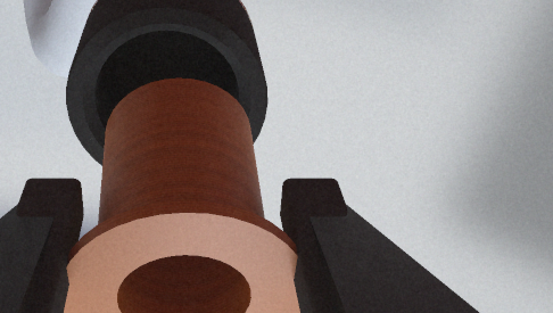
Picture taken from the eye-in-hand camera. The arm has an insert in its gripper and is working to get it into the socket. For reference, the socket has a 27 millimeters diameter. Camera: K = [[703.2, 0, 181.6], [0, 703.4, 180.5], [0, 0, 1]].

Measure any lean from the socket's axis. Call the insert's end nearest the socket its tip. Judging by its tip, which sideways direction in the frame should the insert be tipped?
Right
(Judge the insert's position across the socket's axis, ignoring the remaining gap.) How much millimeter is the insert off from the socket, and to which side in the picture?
2.2 mm to the right
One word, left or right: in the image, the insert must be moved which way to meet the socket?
left
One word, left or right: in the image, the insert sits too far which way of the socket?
right
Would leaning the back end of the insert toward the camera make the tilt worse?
No
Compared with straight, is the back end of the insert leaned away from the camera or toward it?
Away from the camera
